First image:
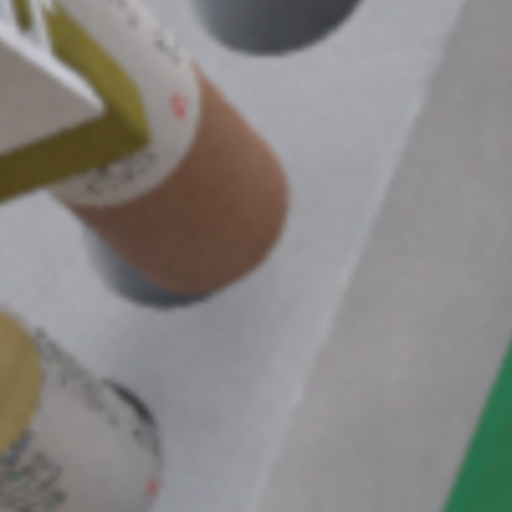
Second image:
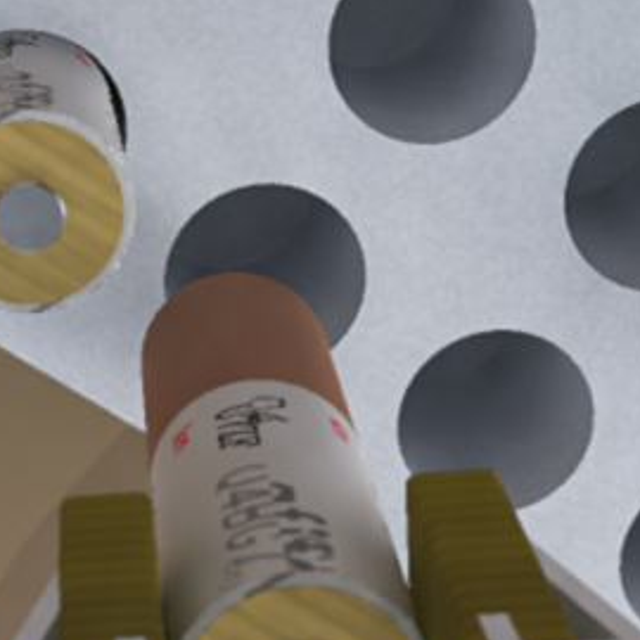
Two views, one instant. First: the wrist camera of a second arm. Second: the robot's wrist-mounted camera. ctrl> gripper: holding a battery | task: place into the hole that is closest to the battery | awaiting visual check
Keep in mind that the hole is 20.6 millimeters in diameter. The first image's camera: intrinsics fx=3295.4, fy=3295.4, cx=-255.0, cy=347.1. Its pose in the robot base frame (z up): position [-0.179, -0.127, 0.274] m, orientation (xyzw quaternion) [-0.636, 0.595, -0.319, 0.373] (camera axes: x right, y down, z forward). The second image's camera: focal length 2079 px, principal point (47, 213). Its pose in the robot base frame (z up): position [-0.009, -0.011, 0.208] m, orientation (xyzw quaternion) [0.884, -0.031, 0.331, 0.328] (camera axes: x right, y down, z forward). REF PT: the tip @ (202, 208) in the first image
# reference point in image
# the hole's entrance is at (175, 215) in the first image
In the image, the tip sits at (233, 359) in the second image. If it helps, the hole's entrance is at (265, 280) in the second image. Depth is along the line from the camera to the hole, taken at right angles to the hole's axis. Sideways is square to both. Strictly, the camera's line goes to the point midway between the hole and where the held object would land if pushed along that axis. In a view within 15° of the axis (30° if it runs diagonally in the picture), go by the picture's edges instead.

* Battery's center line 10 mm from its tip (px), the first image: (171, 177)
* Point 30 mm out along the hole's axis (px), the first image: (73, 110)
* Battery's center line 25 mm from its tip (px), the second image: (254, 461)
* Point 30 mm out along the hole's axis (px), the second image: (308, 387)
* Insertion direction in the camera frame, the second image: [-0.03, -0.28, 0.96]
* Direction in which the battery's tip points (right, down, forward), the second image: [0.01, -0.28, 0.96]
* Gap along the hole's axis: 9 mm
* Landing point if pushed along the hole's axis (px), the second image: (224, 330)
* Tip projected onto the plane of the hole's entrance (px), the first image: (229, 236)
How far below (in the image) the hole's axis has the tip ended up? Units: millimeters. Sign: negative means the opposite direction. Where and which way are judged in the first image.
+3
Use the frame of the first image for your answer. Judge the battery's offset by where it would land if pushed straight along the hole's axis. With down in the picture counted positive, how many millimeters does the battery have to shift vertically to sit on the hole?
-3 mm
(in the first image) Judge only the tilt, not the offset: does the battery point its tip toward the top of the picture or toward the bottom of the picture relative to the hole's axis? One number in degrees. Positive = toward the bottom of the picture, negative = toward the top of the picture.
-2
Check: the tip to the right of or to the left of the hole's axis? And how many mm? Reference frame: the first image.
6 mm right
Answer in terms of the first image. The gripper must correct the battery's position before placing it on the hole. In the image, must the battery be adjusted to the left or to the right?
To the left
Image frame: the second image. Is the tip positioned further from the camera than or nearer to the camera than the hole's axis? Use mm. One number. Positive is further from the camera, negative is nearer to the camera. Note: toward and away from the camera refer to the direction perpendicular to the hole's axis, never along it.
+4
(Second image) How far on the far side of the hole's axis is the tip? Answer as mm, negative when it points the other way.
+4
